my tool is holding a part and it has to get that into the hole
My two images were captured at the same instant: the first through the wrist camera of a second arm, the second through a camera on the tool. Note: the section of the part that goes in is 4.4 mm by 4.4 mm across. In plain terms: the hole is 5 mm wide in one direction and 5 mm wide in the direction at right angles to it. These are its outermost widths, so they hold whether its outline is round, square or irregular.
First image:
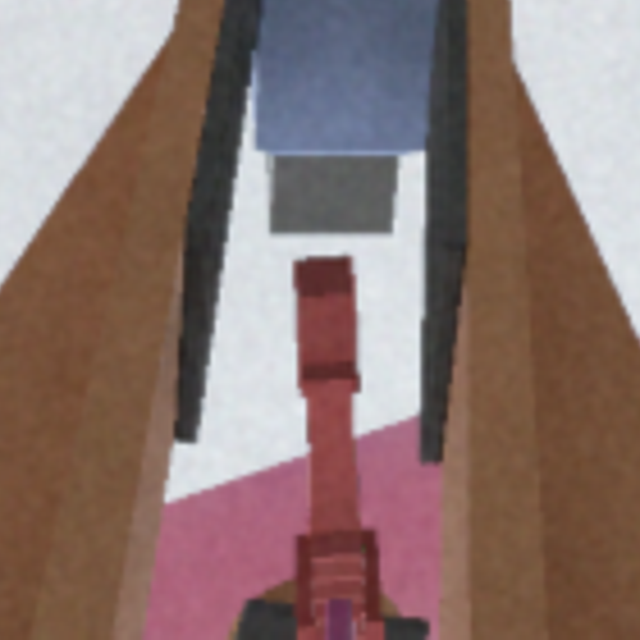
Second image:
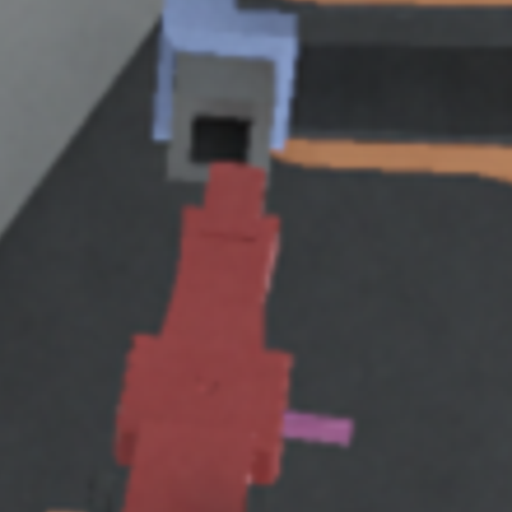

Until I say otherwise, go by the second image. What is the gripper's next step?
Swing the part's tail end 4° right and 6° towards the camera, pivoting on its tip. Move the part 1.6 mm left. Then guide it straight in.
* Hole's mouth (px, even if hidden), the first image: (327, 194)
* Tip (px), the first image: (324, 275)
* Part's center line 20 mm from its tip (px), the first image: (333, 483)
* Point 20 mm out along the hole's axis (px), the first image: (310, 421)
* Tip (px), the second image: (237, 182)
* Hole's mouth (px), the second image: (220, 141)
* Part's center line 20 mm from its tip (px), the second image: (210, 359)
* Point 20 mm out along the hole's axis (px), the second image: (210, 289)
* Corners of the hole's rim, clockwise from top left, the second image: (192, 113), (253, 118), (248, 168), (188, 163)
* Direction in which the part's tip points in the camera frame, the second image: [0.14, -0.56, 0.82]
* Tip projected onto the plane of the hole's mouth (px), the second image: (239, 143)
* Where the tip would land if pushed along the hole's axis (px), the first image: (329, 209)
